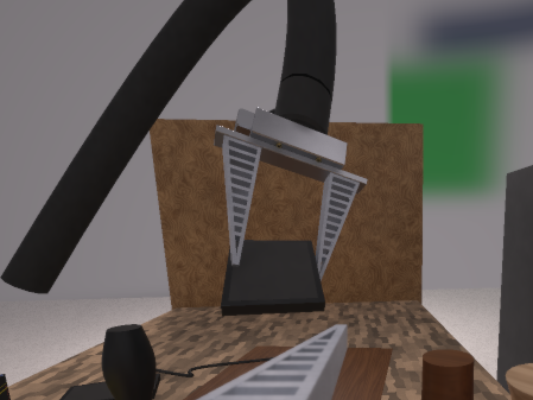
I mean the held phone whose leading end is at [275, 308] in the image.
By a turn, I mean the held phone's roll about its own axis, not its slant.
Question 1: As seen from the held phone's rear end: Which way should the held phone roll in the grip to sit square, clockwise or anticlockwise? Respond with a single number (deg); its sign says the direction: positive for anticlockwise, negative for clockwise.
+16
